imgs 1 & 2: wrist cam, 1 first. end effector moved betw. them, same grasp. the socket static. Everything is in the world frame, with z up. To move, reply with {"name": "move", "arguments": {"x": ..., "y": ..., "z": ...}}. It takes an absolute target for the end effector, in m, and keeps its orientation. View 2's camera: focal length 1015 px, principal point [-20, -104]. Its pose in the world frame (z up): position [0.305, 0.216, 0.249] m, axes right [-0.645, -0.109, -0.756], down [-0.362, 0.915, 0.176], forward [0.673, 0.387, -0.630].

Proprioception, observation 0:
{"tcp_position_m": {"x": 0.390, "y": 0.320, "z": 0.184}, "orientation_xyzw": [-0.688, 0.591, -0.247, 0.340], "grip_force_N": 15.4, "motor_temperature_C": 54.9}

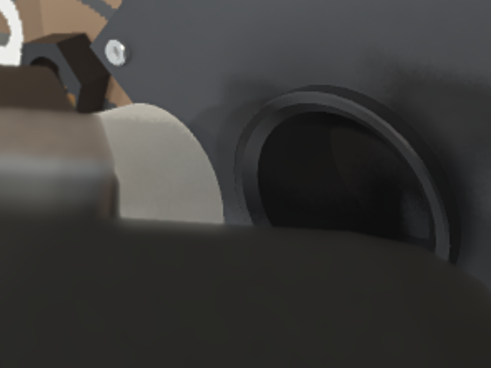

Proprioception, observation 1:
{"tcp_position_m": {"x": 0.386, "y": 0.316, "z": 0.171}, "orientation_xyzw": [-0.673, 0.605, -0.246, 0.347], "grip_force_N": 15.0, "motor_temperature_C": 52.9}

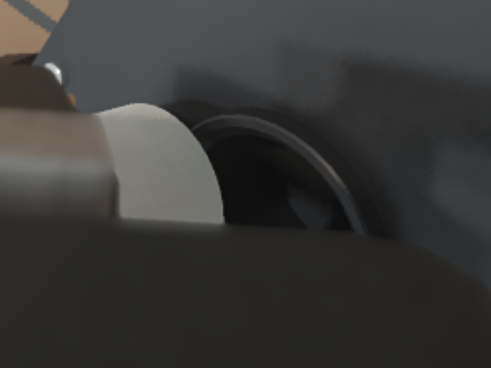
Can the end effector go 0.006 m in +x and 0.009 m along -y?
{"name": "move", "arguments": {"x": 0.392, "y": 0.307, "z": 0.171}}
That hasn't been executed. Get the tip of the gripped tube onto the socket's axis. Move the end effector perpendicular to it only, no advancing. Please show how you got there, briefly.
Now at {"x": 0.386, "y": 0.316, "z": 0.171}
Move by {"x": -0.016, "y": -0.001, "z": 0.000}
x: 0.386 - 0.016 = 0.370
y: 0.316 - 0.001 = 0.315
z: 0.171 + 0.000 = 0.171
So: {"name": "move", "arguments": {"x": 0.370, "y": 0.315, "z": 0.171}}
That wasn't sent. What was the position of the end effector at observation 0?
{"x": 0.390, "y": 0.320, "z": 0.184}
